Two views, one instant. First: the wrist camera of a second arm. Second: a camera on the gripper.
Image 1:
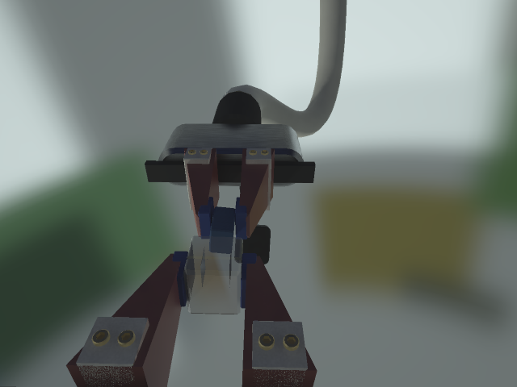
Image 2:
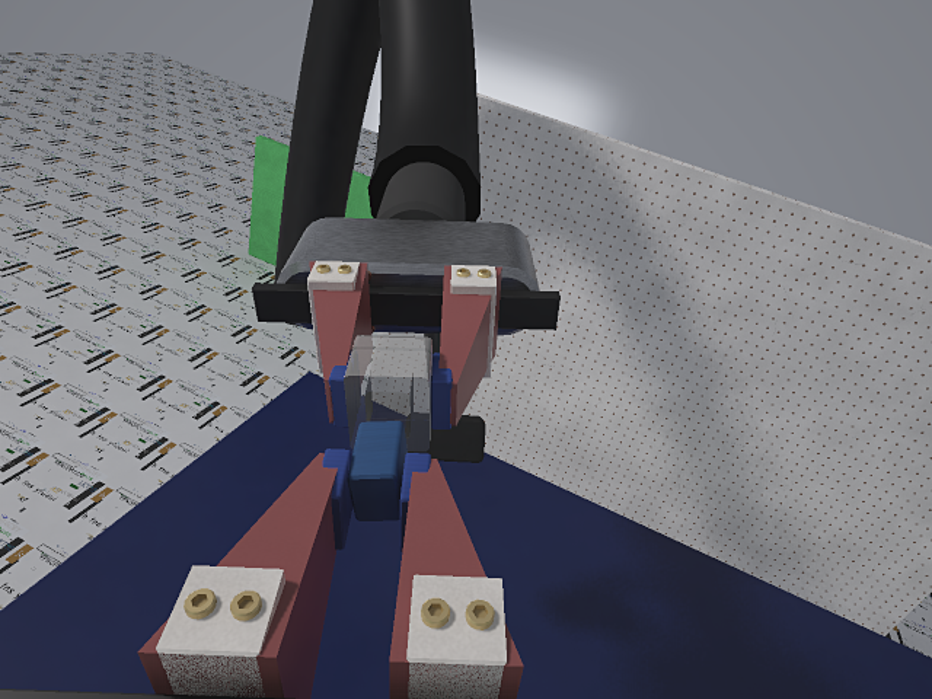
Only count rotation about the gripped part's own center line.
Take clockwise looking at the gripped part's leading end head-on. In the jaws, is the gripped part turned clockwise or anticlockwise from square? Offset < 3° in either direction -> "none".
clockwise
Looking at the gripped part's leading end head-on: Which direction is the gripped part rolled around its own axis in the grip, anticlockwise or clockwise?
clockwise
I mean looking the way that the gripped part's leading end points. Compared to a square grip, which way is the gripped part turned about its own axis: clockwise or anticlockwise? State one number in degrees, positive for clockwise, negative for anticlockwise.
-6.6
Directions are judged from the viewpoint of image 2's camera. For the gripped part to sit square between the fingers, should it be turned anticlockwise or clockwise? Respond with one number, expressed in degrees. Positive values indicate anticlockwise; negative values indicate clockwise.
-6.6
